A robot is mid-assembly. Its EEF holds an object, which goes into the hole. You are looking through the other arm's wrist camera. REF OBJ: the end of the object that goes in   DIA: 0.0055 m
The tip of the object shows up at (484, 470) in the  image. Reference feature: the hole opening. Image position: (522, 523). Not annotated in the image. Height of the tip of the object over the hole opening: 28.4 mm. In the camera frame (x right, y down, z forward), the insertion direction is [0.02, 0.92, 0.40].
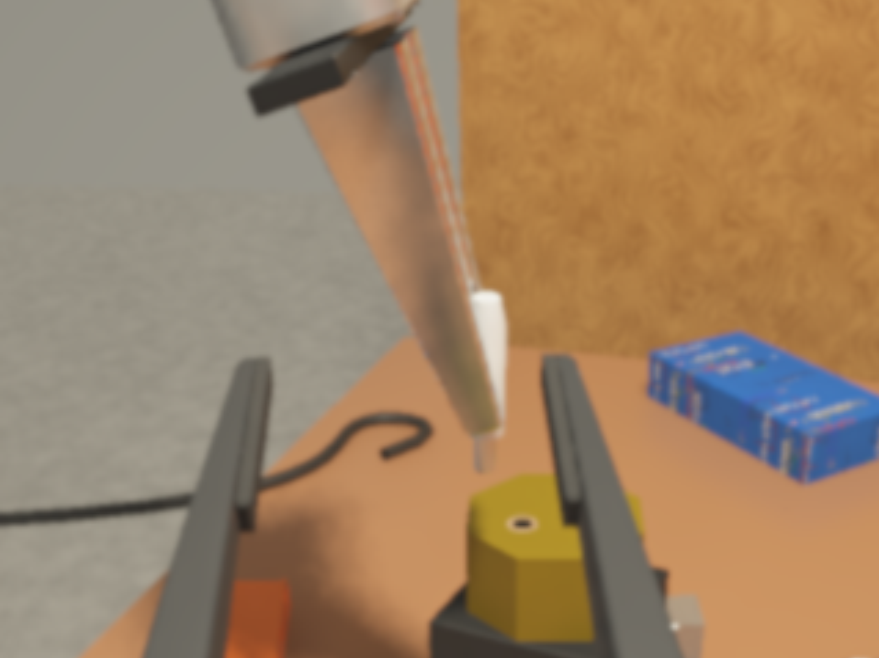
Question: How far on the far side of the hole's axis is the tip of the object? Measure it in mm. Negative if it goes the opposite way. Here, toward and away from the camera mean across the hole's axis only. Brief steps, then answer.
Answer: Leading end at (484, 470), hole at (522, 523)
Gap along the axis ≈ 28.4 mm
Pushed straight in, it lands at (485, 565)
Its miss has a component of 41.3 px closer to the camera
Scale that way ≈ 1.84 px/mm
Offset = 41.3 / 1.84 = 22.4 mm
=> -22.4
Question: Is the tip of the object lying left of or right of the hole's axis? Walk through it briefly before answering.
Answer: Leading end at (484, 470), hole at (522, 523)
Gap along the axis ≈ 28.4 mm
Pushed straight in, it lands at (485, 565)
Its miss has a component of 36.8 px left
Scale that way ≈ 3.64 px/mm
Offset = 36.8 / 3.64 = 10.1 mm
=> Left
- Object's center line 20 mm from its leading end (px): (485, 399)
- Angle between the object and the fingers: 19 deg
